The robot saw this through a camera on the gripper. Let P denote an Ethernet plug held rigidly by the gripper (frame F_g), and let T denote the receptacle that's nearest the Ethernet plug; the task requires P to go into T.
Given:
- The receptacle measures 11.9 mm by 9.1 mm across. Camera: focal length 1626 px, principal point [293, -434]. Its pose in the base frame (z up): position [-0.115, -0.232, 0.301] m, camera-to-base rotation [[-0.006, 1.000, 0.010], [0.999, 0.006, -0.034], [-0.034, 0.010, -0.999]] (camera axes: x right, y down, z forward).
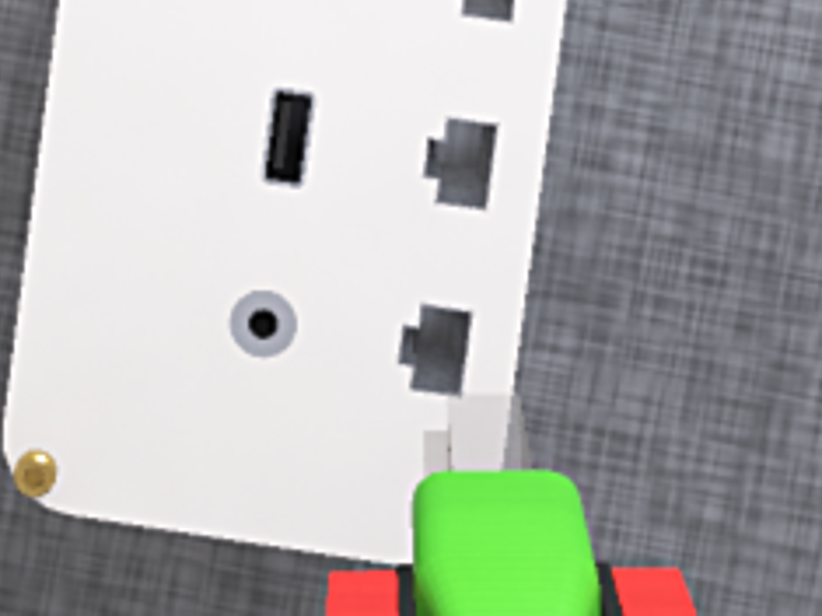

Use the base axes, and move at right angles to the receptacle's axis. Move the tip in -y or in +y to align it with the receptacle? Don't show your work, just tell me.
+y

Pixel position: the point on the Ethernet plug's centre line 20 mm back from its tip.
[502, 599]

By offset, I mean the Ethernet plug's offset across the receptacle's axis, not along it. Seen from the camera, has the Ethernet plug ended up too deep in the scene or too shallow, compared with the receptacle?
Too shallow

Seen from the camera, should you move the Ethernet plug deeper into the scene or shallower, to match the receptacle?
Deeper

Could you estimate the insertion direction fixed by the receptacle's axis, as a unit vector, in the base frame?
[0.00, 0.00, -1.00]

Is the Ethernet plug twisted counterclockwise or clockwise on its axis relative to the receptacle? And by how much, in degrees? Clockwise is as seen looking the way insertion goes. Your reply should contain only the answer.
Counterclockwise, 9 degrees

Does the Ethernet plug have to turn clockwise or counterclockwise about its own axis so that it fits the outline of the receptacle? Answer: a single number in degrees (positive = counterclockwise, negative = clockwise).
-9

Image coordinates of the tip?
[484, 457]

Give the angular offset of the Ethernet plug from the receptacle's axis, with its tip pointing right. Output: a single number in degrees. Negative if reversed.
+1

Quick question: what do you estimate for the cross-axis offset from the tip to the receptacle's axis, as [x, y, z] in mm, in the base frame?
[4.6, 4.4, 0.0]

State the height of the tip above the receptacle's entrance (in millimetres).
83 mm

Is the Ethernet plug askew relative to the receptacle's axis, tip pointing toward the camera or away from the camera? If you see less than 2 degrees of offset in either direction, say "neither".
neither

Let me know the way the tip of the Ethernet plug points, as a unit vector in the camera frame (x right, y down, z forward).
[0.05, -0.01, 1.00]

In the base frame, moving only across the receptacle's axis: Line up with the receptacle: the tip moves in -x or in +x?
+x

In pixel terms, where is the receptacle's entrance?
[466, 163]

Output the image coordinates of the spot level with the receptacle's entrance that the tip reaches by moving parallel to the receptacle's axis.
[435, 130]
